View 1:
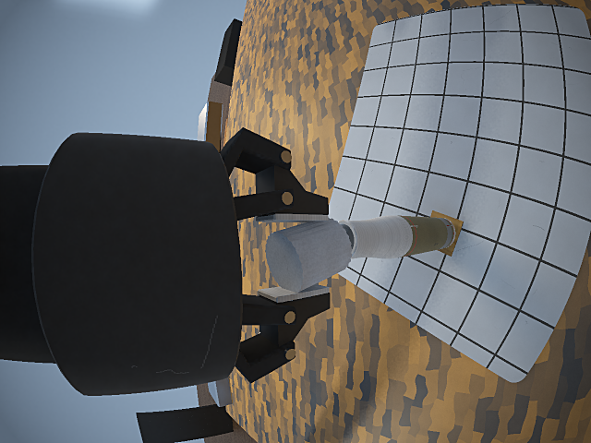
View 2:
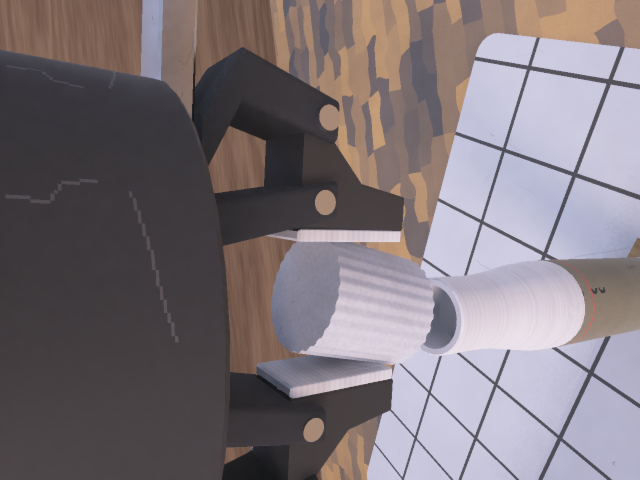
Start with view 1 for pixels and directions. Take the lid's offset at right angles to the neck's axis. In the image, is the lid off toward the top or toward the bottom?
Bottom
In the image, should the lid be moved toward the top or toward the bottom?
Top
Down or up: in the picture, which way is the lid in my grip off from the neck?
down
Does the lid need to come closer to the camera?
No.
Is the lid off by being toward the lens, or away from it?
Toward the lens, 3 mm.
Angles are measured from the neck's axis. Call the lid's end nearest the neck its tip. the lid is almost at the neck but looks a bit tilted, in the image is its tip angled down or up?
its tip is angled up.
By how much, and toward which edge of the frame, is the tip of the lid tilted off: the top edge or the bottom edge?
13.1° toward the top edge
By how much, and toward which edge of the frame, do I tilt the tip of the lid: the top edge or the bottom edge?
13.1° toward the bottom edge
